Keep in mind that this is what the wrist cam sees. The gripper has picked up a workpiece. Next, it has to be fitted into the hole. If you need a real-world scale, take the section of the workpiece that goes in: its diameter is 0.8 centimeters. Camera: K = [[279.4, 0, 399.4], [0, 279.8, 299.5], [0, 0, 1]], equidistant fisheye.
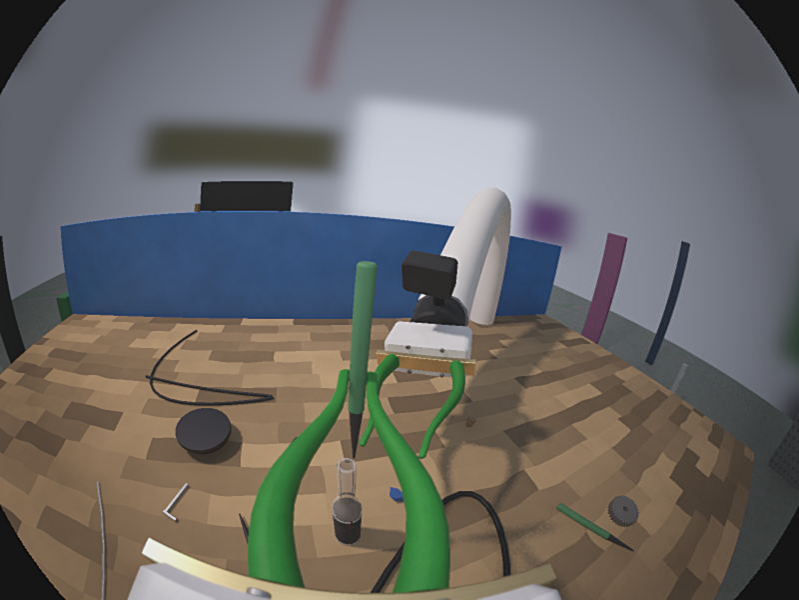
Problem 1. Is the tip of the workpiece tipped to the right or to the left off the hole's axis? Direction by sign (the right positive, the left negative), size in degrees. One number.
-0.2

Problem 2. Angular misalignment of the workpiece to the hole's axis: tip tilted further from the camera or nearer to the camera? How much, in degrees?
nearer, 0.9°

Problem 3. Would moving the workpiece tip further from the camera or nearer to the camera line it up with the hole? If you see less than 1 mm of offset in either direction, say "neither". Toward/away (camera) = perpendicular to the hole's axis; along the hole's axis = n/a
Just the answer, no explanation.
nearer

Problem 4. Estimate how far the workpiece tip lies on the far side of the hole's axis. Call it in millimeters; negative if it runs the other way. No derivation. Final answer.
2.3

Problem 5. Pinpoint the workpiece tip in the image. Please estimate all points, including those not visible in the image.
(353, 457)

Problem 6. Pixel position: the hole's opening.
(346, 465)

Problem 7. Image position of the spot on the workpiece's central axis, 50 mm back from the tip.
(356, 397)

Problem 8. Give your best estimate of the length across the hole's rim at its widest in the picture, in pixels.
14 px

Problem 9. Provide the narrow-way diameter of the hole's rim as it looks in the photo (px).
11 px

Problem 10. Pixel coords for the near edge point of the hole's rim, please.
(346, 470)

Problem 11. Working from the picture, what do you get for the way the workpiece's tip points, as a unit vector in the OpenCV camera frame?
[-0.12, 0.94, 0.30]

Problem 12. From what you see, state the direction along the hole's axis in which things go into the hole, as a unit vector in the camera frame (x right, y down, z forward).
[-0.12, 0.94, 0.32]

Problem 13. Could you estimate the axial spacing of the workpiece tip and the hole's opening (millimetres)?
5.5 mm

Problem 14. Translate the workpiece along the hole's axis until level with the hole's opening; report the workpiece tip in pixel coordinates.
(353, 462)

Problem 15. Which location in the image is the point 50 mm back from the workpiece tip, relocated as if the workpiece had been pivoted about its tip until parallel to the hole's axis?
(356, 398)
